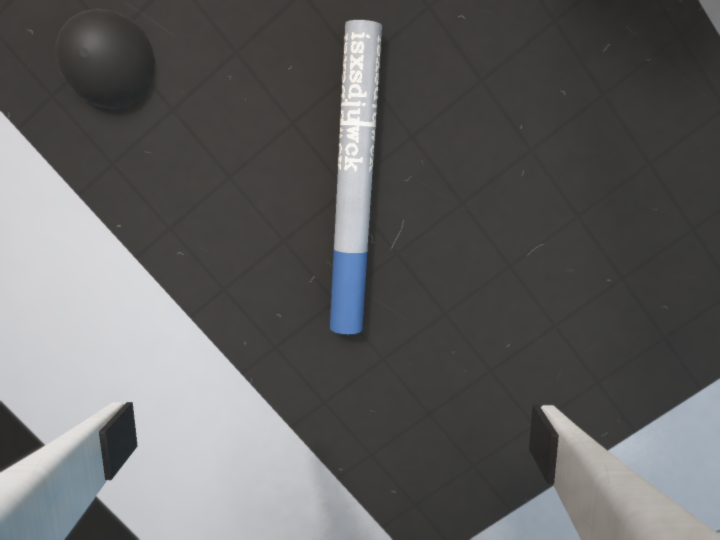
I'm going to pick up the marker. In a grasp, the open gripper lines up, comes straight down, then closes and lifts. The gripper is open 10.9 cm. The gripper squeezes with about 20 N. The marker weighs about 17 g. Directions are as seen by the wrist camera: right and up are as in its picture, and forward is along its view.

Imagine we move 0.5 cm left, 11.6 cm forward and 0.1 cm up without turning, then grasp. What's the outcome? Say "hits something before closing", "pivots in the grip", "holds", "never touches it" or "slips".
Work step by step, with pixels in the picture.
Open fingertips: [226, 353] and [443, 354]
Their height above the table: 1.0 cm
Way in: clear.
Between the pads: nothing. They close 0.6 cm to the side of it.
Answer: never touches it

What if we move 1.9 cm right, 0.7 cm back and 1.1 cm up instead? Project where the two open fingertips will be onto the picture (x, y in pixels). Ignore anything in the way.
[196, 391] and [611, 394]

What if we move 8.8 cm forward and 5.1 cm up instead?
[220, 252] and [465, 252]
